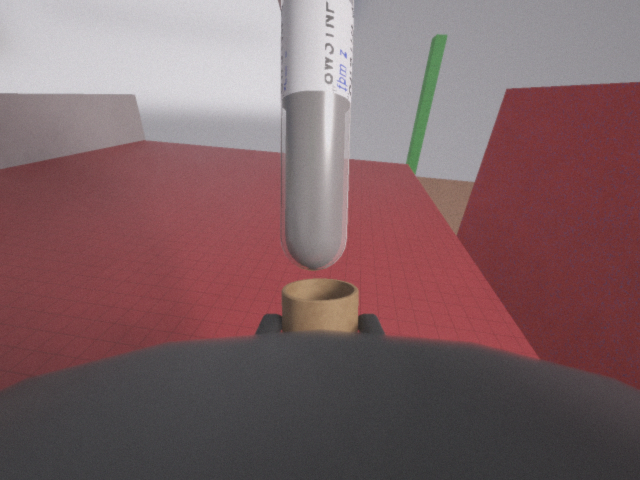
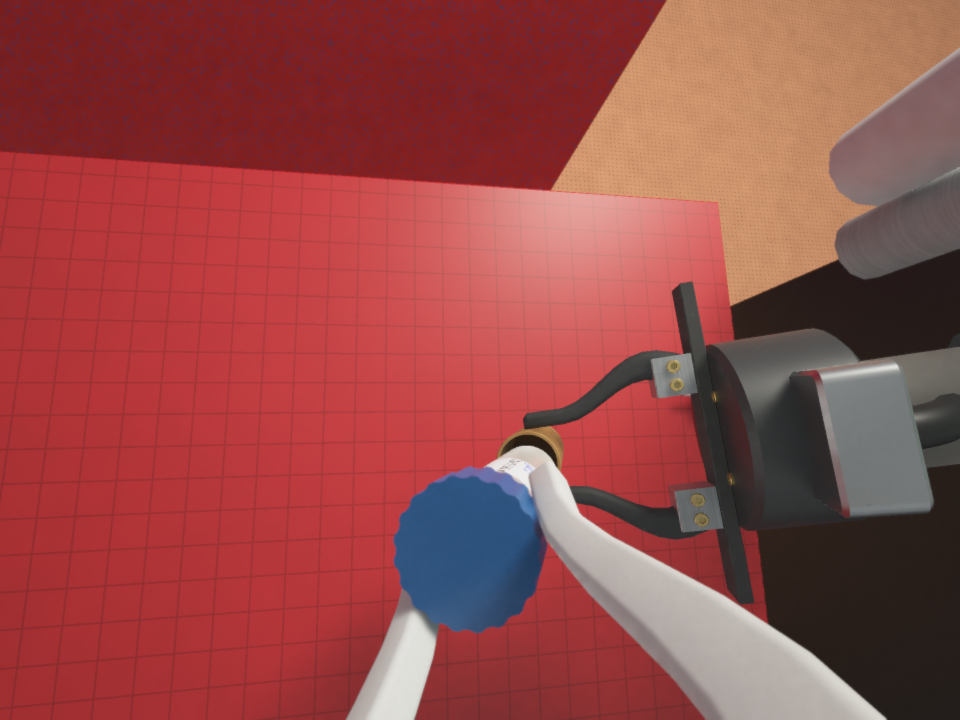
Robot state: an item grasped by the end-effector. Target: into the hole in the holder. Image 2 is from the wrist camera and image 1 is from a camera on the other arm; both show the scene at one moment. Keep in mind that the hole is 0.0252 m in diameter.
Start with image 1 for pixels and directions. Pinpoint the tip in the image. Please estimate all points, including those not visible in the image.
(312, 269)
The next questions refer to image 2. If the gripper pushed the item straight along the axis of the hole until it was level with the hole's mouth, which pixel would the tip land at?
(531, 469)
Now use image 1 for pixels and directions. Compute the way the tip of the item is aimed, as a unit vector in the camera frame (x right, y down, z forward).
[-0.02, 0.99, 0.10]
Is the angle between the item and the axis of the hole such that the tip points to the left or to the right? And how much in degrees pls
1° left
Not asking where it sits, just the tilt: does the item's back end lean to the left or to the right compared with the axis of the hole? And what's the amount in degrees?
1° right
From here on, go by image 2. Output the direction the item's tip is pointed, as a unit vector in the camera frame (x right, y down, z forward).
[0.21, 0.08, 0.97]
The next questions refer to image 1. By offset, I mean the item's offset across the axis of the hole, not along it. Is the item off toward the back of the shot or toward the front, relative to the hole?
Toward the front
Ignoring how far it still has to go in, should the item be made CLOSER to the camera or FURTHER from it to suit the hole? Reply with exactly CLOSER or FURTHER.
FURTHER
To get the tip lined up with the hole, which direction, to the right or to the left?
right
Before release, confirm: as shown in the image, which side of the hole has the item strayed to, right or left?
Left
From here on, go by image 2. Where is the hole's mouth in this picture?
(528, 463)
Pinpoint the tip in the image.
(530, 472)
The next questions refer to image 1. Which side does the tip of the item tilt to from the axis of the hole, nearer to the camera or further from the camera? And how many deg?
1° nearer
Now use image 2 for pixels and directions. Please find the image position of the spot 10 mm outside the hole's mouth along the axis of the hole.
(525, 467)
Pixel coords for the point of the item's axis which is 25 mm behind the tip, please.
(522, 481)
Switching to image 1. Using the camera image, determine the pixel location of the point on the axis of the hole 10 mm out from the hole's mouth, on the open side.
(320, 261)
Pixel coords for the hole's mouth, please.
(320, 288)
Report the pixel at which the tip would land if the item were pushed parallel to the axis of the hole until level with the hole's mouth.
(313, 289)
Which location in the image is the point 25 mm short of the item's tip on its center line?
(314, 199)
